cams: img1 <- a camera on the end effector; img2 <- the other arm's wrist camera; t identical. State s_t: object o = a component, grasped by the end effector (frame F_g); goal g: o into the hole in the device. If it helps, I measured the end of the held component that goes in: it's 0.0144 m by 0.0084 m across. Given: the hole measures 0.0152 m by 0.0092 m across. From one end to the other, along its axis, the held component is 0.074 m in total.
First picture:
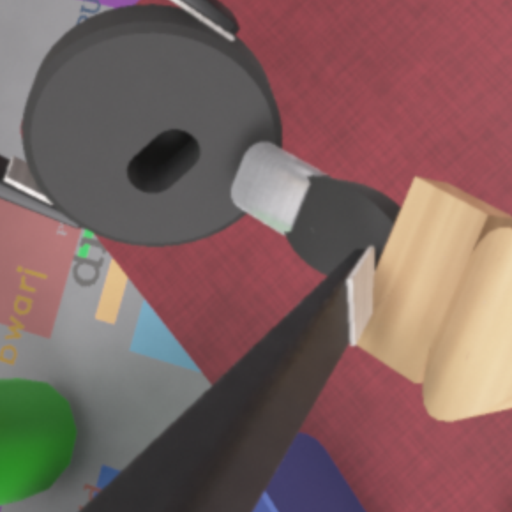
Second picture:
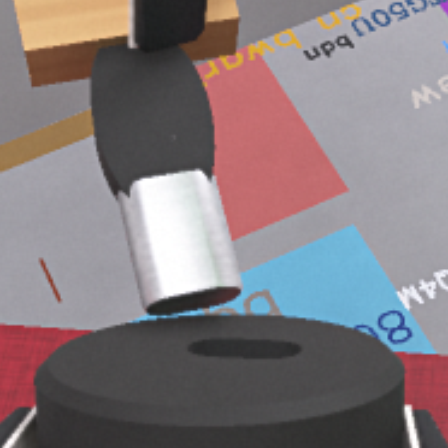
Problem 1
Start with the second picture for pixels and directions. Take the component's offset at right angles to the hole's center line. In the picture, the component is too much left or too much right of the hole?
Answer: Too much left
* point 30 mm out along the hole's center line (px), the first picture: [165, 228]
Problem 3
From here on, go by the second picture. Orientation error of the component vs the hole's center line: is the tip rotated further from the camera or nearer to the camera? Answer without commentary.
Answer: nearer
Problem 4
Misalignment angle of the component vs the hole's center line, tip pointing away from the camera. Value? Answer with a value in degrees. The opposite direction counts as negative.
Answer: -32
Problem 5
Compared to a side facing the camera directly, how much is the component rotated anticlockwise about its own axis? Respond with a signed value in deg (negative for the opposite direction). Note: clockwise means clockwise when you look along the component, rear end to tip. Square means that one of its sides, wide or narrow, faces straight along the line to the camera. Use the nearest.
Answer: +6
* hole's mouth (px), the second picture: [244, 348]
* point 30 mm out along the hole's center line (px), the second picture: [240, 113]
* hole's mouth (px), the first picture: [163, 161]
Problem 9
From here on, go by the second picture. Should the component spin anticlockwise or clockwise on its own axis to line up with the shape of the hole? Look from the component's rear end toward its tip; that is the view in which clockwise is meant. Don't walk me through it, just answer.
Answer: clockwise
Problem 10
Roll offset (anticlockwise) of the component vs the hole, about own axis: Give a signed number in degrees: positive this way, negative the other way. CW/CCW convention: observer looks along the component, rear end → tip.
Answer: +21
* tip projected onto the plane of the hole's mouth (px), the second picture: [194, 321]
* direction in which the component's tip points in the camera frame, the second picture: [0.25, 0.93, -0.26]
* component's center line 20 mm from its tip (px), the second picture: [163, 173]
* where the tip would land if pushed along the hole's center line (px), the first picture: [251, 168]
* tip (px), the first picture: [252, 173]
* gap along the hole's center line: 2.9 mm
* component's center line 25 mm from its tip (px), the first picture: [340, 225]
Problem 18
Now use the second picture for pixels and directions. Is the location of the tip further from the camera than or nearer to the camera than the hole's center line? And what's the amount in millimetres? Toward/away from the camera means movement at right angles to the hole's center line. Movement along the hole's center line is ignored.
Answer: 15.1 mm further
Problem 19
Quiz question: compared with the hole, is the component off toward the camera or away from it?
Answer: Away from it
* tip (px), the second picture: [193, 301]
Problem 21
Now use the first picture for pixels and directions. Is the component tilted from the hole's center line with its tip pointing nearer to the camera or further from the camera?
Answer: nearer
